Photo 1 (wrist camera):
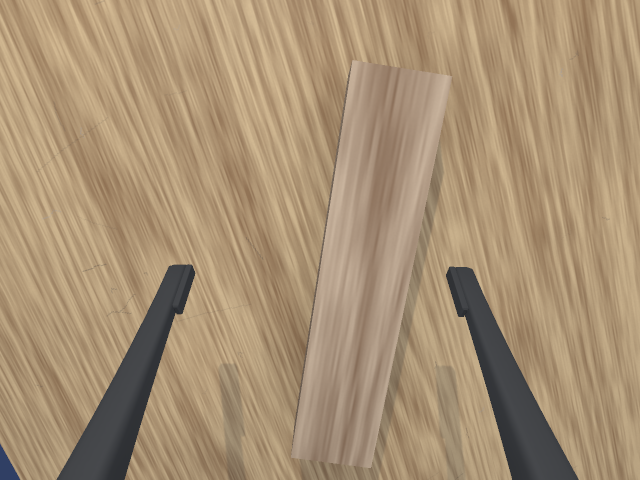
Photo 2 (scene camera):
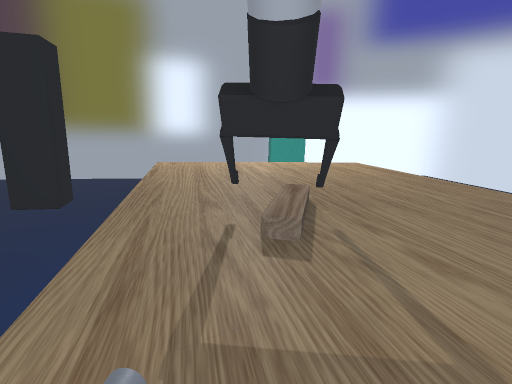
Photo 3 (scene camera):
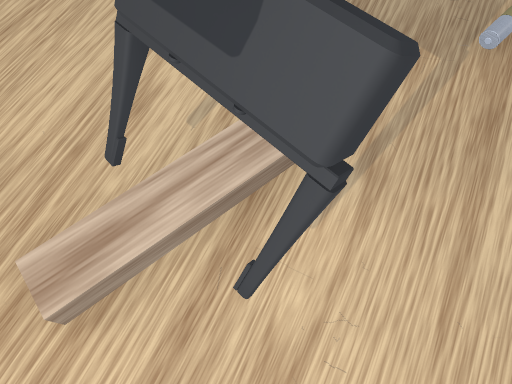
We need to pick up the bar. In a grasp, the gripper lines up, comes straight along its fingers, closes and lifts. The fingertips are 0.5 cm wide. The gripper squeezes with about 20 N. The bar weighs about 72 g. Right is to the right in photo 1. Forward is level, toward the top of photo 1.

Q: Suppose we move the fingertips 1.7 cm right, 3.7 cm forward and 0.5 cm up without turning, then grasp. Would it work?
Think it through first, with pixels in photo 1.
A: Open fingertips: (232, 160) and (513, 162)
Their height above the table: 3.8 cm
Way in: clear.
Between the pads: nothing. They close 1.9 cm short of it.
Answer: No
